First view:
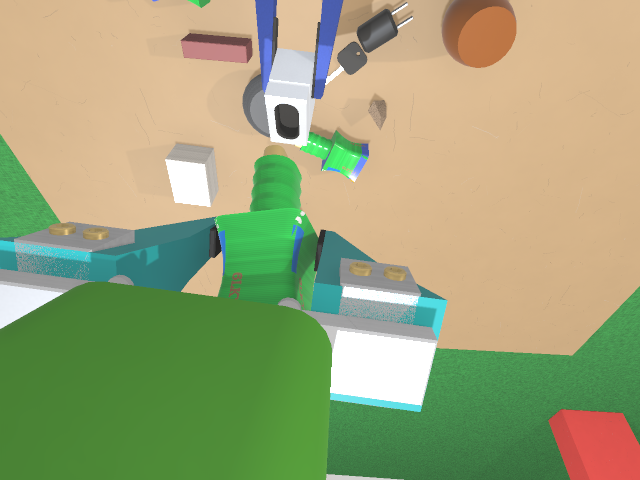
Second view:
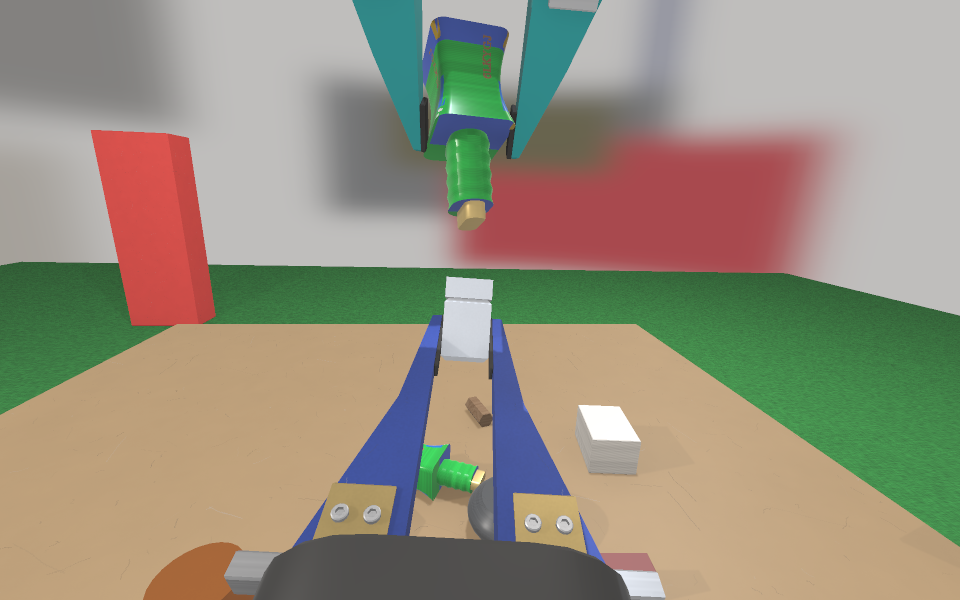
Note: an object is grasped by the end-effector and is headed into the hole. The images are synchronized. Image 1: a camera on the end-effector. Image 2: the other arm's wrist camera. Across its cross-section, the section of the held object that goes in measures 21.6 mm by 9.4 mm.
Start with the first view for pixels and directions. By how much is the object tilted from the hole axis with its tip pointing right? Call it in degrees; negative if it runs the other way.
-7
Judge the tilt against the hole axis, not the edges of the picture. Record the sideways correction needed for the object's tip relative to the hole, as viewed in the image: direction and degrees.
Right, 7°
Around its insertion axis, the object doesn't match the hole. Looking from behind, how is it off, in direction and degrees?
Counter-clockwise by 15°
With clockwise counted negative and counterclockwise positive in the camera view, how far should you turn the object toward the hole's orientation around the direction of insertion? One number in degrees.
-15°
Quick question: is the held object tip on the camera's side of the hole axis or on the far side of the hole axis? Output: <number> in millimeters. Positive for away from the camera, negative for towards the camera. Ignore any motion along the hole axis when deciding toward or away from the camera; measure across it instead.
-4
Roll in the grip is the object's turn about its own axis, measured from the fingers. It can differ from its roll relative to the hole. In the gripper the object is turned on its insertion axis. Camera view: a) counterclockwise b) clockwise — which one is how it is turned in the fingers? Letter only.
a
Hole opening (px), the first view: (287, 122)
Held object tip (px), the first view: (279, 159)
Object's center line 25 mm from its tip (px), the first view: (276, 206)
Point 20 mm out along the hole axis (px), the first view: (280, 153)
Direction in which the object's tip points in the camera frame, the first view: [0.00, -0.90, 0.43]
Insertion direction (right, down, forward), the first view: [0.13, -0.89, 0.43]
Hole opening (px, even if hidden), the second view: (469, 283)
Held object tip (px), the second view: (471, 224)
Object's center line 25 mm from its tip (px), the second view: (468, 172)
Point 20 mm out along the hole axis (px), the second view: (472, 240)
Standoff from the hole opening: 27 mm
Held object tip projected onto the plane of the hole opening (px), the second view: (467, 281)
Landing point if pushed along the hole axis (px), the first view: (289, 116)
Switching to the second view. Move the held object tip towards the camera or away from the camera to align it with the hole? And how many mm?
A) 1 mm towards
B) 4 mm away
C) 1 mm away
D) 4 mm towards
B
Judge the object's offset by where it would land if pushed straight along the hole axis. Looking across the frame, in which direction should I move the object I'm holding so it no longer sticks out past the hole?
To the right.
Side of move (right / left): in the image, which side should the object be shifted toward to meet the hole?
Right
